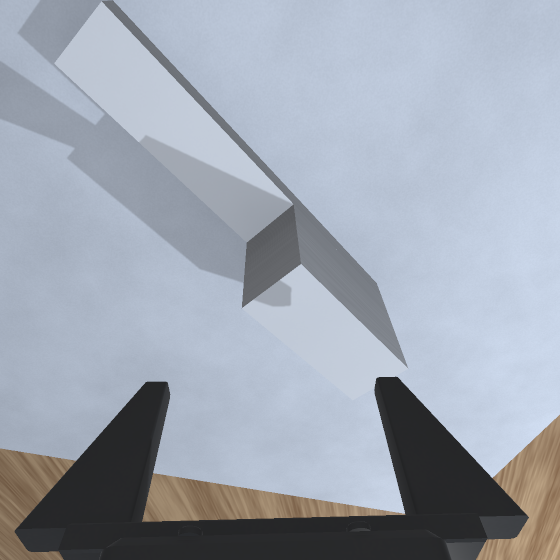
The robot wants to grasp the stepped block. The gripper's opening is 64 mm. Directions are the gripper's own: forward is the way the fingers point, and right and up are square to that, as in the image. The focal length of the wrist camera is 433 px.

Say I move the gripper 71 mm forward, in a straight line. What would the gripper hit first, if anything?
The stepped block

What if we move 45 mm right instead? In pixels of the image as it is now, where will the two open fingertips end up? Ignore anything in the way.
[313, 385] and [516, 381]

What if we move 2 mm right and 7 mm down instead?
[178, 404] and [378, 400]
